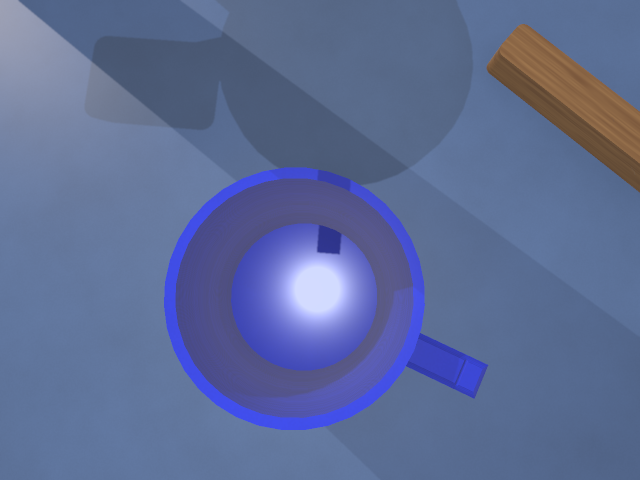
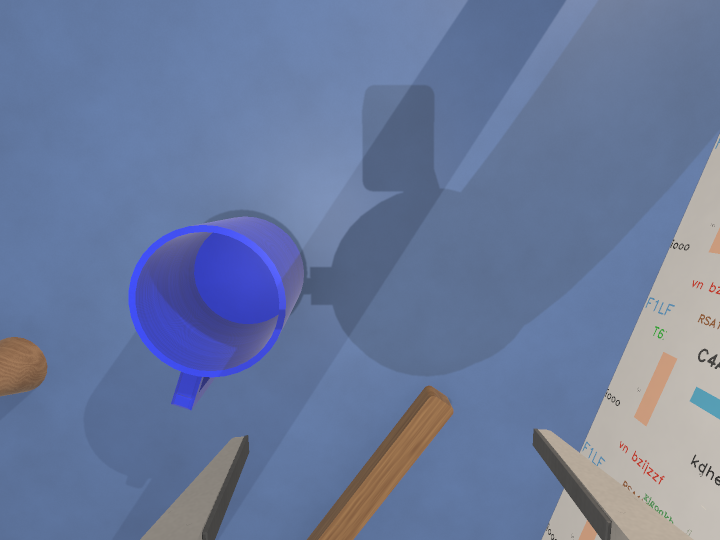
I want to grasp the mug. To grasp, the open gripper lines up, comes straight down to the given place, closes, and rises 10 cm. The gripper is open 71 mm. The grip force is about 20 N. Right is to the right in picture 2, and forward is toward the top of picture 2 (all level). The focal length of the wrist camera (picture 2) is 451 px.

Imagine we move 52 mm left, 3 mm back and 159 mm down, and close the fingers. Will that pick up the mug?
Yes.

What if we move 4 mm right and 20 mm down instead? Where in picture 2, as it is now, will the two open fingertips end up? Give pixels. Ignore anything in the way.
(278, 406) and (519, 401)

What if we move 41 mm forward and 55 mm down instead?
(278, 253) and (478, 250)

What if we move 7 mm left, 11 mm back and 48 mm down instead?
(259, 398) and (457, 393)

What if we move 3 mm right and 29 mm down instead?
(279, 393) and (506, 388)

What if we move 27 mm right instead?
(357, 442) and (638, 435)

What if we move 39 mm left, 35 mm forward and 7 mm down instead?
(94, 299) and (378, 294)

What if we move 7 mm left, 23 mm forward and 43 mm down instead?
(254, 311) and (465, 307)

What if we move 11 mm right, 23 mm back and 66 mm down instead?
(314, 406) and (490, 402)
